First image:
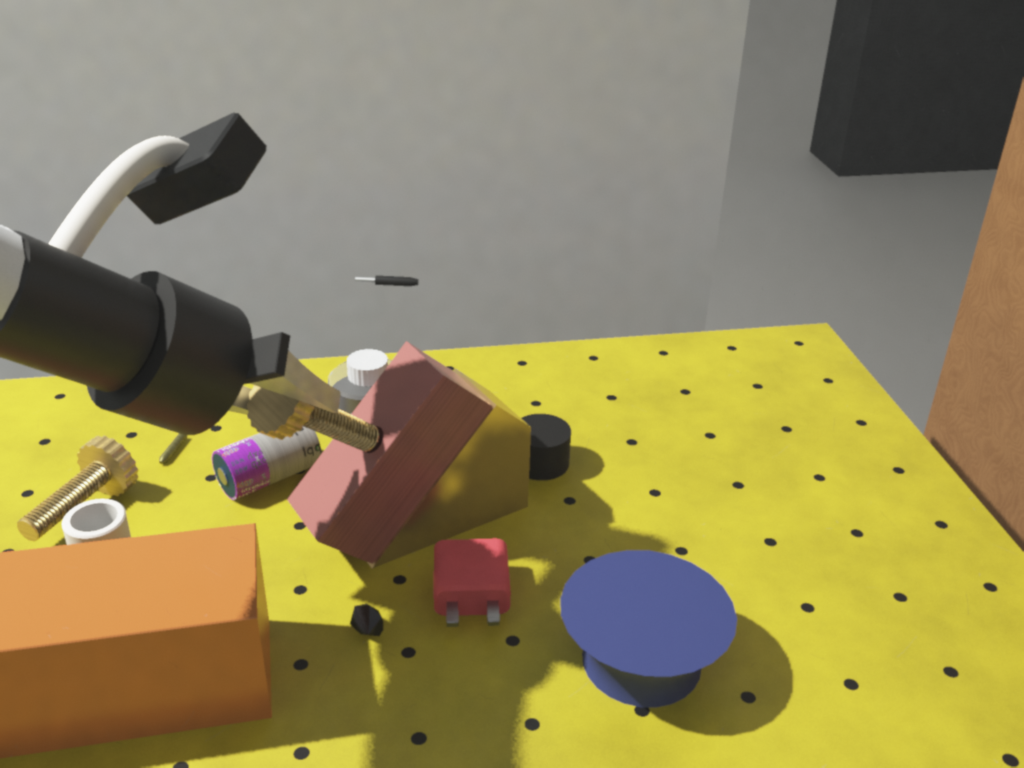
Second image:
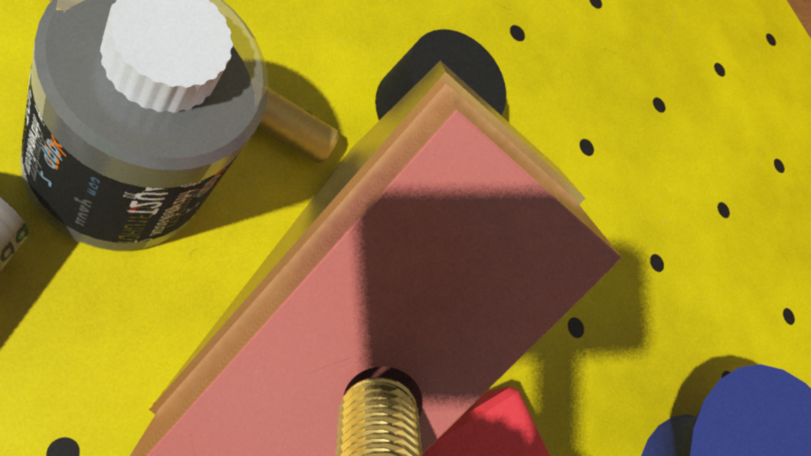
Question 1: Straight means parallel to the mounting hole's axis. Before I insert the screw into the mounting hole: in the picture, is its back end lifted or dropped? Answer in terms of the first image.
Dropped
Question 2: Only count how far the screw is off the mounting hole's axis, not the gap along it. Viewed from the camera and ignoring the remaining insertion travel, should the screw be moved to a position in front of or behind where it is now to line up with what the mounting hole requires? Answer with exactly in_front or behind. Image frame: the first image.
in_front
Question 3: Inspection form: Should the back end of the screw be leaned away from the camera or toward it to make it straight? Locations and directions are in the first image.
The back end should be leaned 5° away from the camera.
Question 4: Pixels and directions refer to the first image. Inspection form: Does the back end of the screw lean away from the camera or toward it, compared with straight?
The back end leans 5° toward the camera.
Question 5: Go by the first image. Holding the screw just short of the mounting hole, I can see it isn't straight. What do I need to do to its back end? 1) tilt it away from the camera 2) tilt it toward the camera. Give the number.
1
